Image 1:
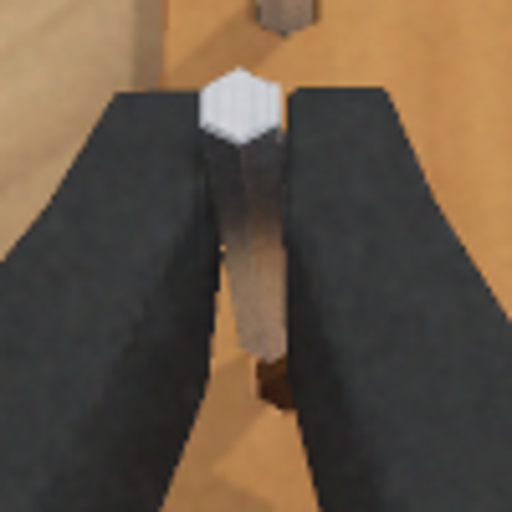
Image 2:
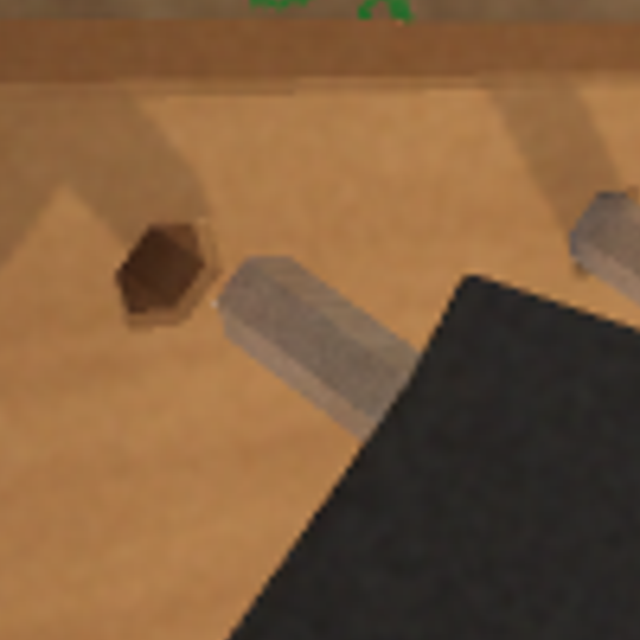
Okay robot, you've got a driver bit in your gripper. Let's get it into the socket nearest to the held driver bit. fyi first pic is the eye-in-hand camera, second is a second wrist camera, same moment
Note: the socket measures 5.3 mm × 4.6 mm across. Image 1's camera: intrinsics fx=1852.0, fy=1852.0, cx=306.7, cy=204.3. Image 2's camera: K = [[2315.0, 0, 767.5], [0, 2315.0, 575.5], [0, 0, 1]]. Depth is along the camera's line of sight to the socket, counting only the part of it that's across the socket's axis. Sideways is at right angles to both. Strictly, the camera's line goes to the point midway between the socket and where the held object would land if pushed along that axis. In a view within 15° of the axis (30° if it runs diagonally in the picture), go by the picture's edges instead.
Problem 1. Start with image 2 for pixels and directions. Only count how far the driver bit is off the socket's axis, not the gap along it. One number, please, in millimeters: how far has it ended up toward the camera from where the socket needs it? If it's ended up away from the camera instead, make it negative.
-0.8 mm
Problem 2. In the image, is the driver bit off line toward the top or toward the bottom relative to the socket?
Toward the top
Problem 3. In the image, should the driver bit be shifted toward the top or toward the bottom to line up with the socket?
Toward the bottom
